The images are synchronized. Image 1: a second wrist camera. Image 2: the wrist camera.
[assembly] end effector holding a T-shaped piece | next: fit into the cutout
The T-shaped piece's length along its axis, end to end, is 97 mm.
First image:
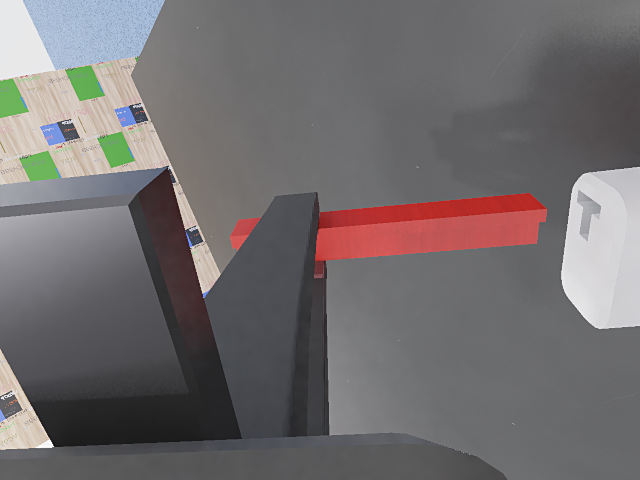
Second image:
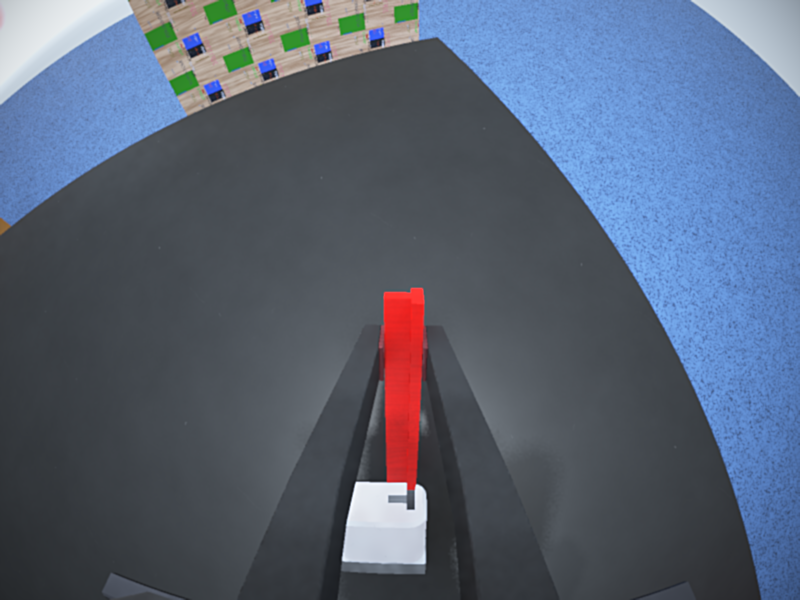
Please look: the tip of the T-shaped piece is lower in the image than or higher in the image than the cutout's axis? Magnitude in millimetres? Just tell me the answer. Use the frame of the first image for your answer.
0.8 mm higher
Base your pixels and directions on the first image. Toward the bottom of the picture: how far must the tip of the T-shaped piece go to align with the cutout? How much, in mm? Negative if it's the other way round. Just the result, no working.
0.8
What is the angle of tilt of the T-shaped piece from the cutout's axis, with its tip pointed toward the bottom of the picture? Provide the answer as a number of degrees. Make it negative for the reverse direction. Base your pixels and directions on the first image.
1
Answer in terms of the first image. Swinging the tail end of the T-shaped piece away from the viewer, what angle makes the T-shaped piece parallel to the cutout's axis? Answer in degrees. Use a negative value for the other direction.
1
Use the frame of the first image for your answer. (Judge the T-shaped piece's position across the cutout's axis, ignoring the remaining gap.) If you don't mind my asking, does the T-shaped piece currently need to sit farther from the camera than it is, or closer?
closer
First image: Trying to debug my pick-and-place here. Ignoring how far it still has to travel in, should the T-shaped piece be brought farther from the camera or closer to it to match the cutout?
Closer
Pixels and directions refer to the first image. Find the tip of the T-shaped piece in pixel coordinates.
(535, 220)
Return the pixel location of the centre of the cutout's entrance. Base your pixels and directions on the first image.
(586, 218)
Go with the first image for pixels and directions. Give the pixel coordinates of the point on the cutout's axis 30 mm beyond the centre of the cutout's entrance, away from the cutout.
(486, 228)
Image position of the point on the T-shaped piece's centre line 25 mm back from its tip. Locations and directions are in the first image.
(455, 227)
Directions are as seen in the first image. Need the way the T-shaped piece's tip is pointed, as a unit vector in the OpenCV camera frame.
[0.99, -0.08, -0.09]
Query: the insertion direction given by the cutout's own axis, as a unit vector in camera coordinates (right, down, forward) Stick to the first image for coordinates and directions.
[0.99, -0.10, -0.11]
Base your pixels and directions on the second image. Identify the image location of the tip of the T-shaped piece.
(401, 479)
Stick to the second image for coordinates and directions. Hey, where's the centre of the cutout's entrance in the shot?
(401, 499)
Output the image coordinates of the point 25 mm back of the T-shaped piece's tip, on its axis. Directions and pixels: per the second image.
(401, 444)
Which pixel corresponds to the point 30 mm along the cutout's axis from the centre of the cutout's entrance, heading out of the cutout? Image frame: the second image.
(400, 460)
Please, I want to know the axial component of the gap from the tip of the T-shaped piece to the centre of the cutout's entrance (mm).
14.5
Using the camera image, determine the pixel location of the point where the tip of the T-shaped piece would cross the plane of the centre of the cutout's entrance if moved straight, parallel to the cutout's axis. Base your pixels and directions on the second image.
(401, 496)
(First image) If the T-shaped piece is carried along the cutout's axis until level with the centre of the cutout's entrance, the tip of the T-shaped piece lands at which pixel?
(583, 215)
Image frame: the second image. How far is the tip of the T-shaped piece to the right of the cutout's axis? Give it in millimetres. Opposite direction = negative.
0.1
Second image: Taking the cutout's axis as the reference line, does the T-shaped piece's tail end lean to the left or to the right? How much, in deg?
1° right
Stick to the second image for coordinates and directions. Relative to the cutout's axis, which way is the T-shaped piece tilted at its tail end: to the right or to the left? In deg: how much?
1° right
